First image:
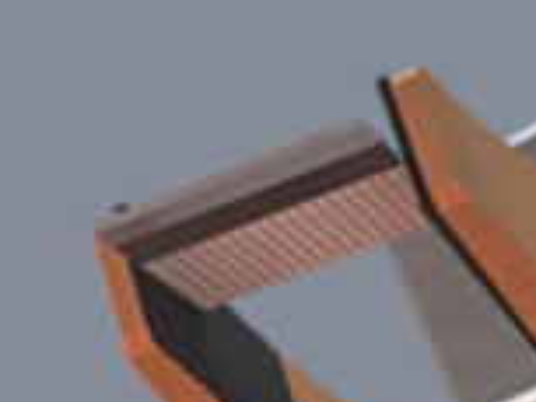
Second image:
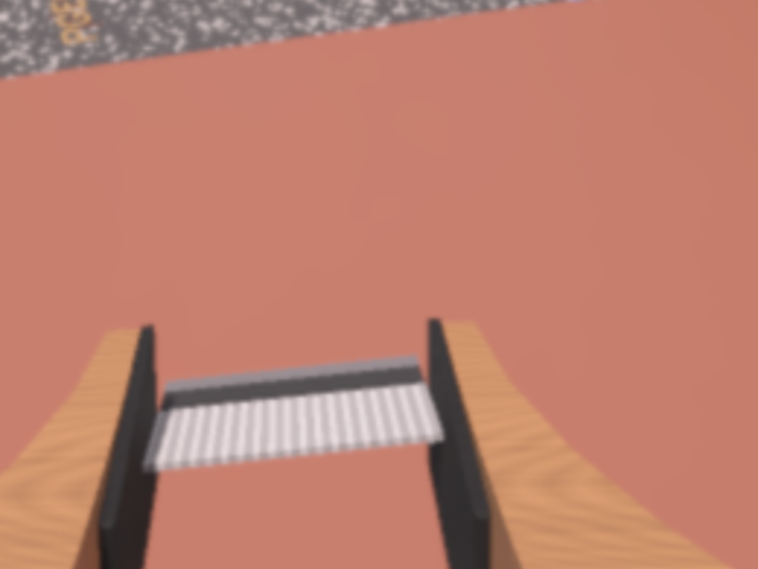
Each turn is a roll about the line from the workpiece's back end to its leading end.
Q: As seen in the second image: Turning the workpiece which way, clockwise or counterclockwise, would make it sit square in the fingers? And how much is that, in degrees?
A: clockwise, 4.7°

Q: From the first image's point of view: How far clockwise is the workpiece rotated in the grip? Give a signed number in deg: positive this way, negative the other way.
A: 4.7
